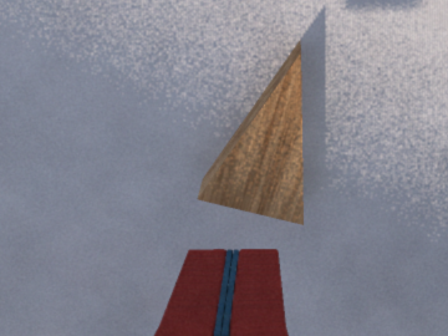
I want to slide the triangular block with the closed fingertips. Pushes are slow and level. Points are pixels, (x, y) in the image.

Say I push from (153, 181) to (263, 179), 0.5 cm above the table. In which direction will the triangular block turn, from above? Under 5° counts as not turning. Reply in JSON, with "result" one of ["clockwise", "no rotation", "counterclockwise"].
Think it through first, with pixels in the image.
In the image, it goes mostly right.
The center of mass is at (267, 153).
The push's line passes below the center of mass.
Pushing right, below the center of mass, turns it counterclockwise.
Answer: {"result": "counterclockwise"}
